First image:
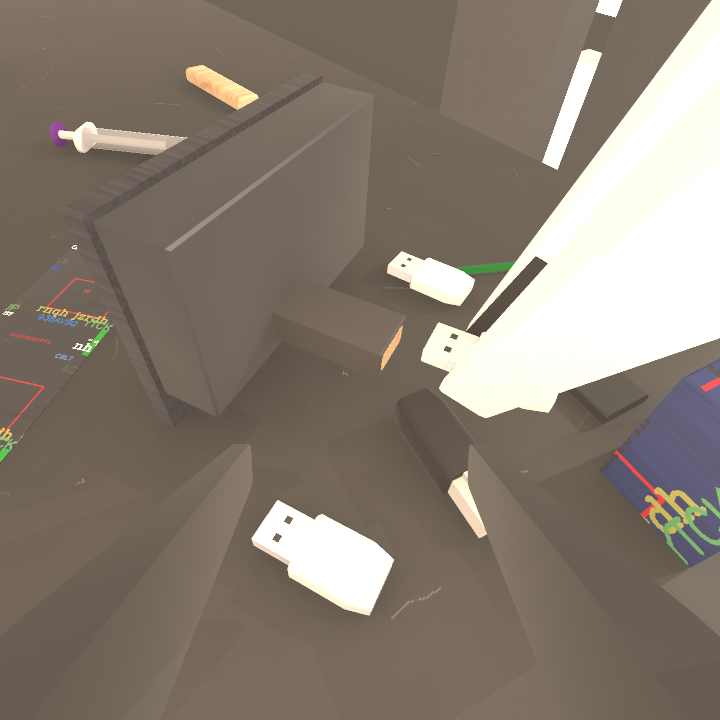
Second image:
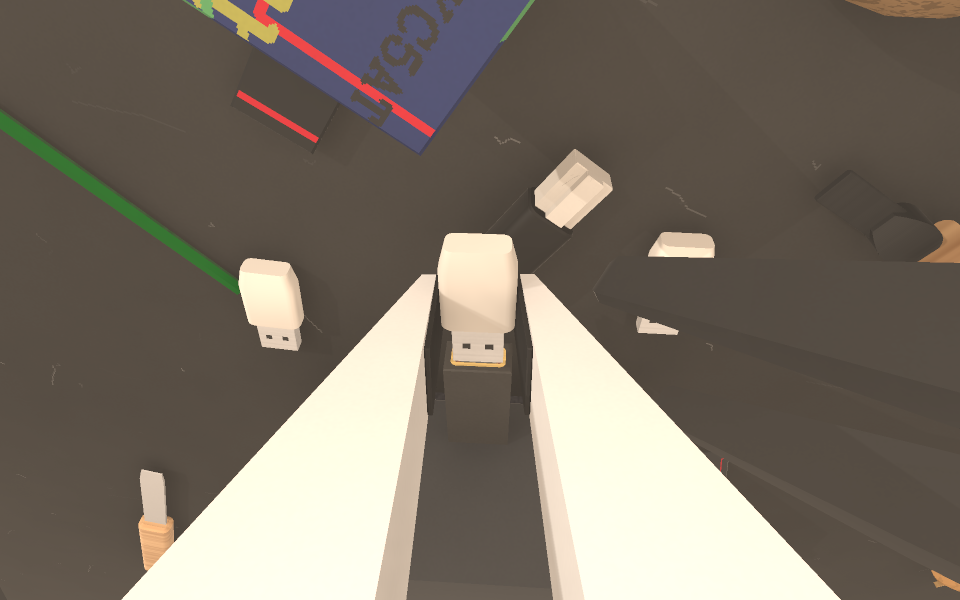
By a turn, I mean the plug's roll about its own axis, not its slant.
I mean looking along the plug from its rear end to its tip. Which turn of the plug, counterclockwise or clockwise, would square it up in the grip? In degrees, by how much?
4 deg counterclockwise

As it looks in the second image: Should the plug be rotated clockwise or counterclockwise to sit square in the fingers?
Counterclockwise

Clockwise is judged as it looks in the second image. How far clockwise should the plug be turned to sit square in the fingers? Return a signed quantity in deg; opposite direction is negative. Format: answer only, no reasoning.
-4

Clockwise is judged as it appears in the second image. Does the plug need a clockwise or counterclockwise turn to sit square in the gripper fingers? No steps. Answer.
Counterclockwise
